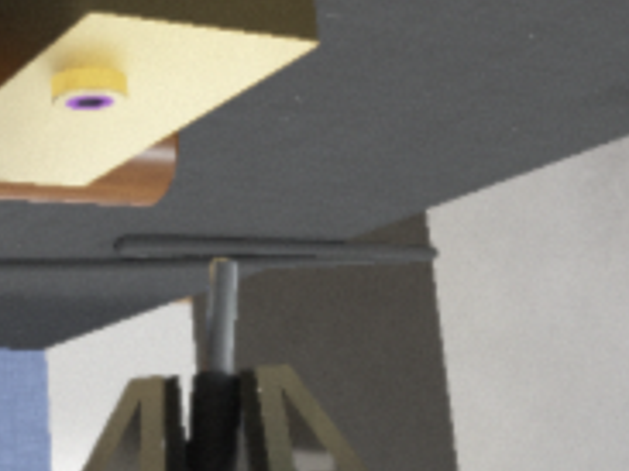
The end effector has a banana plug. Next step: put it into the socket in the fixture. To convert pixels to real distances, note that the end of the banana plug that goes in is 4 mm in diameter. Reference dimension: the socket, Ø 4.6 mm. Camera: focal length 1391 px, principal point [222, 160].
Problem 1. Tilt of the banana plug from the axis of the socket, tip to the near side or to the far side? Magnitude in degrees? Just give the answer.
13 degrees to the far side
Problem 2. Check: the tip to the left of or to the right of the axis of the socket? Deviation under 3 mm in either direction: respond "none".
right
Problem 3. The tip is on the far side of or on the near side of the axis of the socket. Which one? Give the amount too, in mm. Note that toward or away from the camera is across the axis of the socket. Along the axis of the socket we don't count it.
8.2 mm to the near side
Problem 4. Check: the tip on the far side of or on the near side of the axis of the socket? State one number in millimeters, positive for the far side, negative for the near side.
-8.2
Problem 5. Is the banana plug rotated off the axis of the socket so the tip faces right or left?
right
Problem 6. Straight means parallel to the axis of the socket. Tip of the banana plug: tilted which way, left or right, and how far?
8° to the right
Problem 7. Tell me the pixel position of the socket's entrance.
[90, 102]
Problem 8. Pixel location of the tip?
[224, 261]
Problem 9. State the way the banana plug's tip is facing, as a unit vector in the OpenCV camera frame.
[0.06, -0.88, 0.48]
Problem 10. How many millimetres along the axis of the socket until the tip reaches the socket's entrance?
28.4 mm
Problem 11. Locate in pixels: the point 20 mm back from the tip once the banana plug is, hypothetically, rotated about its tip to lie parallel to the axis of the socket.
[235, 400]
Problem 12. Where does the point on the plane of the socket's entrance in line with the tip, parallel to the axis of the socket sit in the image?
[208, 77]
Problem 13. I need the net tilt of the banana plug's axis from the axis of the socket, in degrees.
15
